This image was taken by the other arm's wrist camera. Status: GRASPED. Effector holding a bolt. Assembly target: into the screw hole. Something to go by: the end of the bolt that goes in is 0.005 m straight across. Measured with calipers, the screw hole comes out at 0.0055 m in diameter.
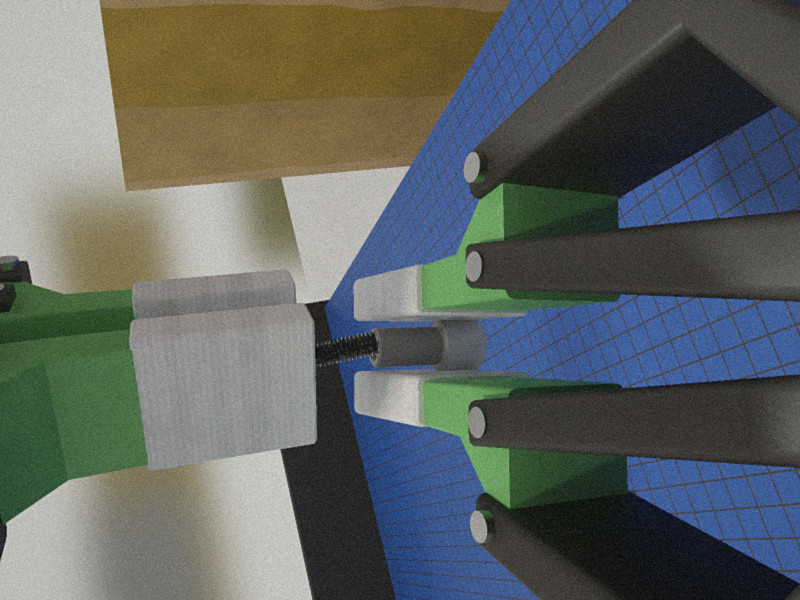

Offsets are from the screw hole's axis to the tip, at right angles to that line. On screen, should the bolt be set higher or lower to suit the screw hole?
lower
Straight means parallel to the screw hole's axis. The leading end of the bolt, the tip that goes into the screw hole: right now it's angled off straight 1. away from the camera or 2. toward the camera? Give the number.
2
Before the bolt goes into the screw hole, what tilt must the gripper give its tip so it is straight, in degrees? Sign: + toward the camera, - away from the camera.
-9°
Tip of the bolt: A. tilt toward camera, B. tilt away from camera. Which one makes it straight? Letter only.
B
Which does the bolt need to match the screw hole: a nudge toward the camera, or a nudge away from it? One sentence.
It needs a nudge away from the camera.
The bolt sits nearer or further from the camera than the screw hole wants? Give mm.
Nearer, 7.8 mm.
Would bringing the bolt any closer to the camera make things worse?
Yes
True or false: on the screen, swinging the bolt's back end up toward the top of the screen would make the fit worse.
False
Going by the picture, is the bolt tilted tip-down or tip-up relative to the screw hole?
tip-up
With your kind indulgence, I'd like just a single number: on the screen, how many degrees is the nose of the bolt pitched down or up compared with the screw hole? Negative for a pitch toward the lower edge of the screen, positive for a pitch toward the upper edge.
+10°
